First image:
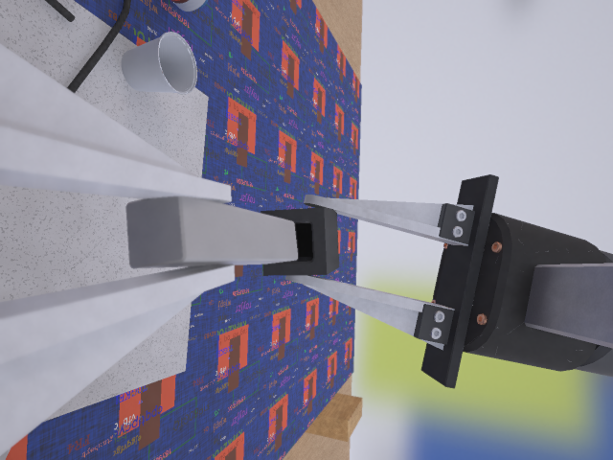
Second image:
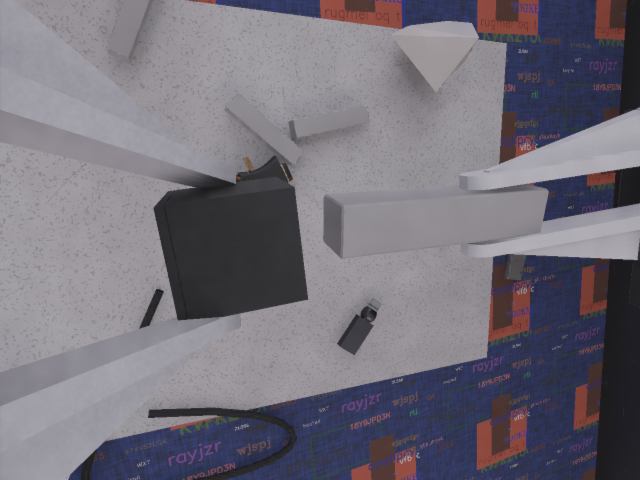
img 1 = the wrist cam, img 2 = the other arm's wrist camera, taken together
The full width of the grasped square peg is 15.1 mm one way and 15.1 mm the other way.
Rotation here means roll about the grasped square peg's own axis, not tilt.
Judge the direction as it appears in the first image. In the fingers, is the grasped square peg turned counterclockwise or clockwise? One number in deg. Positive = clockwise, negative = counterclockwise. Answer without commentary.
-6

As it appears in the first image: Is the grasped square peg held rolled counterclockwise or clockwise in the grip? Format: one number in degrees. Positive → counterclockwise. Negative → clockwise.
6

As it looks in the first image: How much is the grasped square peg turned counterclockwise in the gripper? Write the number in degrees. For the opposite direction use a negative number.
6
